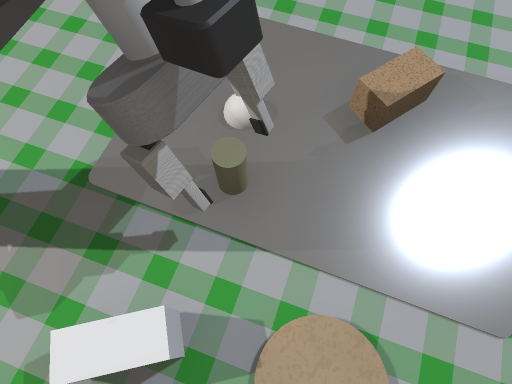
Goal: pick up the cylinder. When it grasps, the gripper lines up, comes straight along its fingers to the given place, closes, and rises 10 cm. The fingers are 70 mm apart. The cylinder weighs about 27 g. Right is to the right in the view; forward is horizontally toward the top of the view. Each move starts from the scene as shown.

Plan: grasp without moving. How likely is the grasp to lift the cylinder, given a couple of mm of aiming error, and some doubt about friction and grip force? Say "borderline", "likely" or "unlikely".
likely

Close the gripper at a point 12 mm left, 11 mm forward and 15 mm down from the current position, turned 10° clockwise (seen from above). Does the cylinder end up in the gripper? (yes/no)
yes

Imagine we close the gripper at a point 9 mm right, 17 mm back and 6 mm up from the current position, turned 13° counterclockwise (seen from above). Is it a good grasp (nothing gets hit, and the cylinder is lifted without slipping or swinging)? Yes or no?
No

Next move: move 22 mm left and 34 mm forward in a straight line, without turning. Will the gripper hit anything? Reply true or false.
false

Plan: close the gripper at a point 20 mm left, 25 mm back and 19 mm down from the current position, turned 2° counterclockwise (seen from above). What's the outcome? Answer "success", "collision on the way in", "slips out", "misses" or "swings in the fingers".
collision on the way in

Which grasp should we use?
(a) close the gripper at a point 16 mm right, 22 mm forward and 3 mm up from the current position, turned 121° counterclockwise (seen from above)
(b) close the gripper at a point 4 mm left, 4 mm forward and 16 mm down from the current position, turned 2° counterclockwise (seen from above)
(b)

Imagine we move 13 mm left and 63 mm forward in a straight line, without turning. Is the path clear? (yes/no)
yes

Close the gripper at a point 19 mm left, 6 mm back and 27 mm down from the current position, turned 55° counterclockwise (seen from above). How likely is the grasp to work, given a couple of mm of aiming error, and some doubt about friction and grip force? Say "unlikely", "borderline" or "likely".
unlikely

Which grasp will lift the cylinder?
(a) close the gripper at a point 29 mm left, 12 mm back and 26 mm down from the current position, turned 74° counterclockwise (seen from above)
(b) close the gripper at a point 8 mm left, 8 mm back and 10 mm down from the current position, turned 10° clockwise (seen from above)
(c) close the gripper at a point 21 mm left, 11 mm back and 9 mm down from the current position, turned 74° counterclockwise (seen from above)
(b)

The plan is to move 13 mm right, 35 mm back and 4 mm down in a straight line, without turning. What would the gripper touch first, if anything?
Nothing

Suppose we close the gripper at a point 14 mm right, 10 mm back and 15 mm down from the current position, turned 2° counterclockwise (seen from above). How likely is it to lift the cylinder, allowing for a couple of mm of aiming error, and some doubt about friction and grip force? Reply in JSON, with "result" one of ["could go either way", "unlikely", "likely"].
{"result": "likely"}
